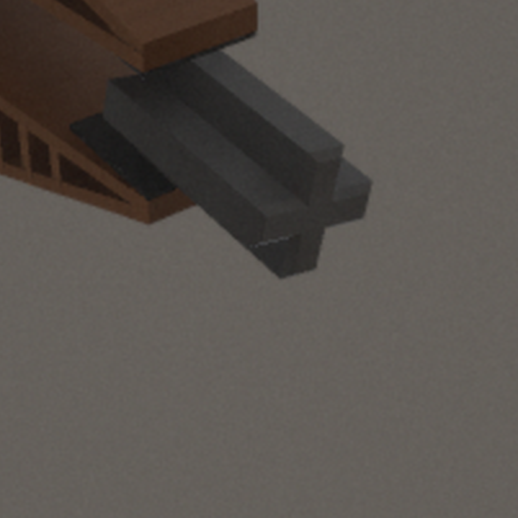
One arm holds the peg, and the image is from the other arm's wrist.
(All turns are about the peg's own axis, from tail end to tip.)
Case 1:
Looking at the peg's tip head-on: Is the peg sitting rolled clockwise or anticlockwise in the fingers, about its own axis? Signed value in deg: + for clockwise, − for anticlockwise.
11
